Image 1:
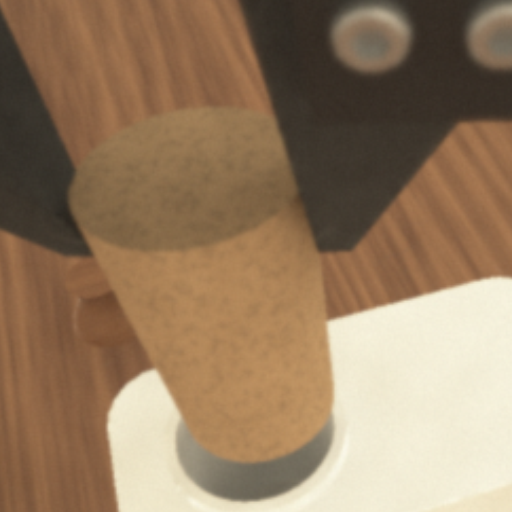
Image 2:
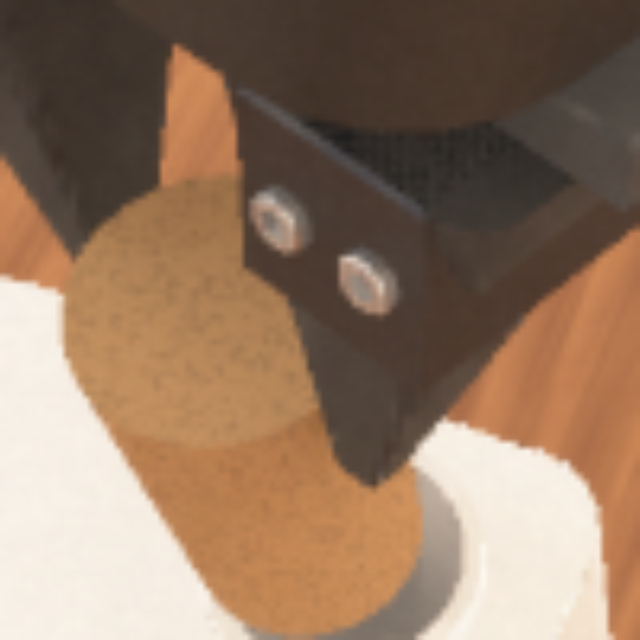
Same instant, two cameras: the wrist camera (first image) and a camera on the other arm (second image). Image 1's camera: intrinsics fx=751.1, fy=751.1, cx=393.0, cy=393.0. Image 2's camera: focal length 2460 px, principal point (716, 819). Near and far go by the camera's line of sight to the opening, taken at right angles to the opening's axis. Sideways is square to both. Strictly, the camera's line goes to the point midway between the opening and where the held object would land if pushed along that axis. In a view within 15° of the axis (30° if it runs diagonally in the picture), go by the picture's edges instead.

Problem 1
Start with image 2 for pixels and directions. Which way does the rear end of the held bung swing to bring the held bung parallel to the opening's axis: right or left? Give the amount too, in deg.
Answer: 3 degrees right
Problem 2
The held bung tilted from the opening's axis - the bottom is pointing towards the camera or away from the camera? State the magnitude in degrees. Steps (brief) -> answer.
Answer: If it were straight, the held bung would be seen about 32° from end-on
It's seen about 29° from end-on
Its rear end leans 32 - 29 = 3° towards the camera, so its bottom points away from the camera
Answer: 3 degrees away
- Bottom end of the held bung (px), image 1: (260, 398)
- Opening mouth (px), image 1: (255, 429)
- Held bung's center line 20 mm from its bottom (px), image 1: (231, 307)
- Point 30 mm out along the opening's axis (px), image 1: (213, 306)
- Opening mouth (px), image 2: (340, 555)
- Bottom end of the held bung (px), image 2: (307, 530)
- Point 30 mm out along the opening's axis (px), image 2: (293, 388)
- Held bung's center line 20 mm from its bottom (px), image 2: (267, 432)
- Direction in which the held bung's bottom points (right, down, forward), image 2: [0.03, 0.34, 0.94]
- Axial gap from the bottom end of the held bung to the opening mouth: 5.8 mm
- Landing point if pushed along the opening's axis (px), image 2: (316, 559)
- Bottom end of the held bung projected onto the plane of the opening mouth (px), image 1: (266, 418)
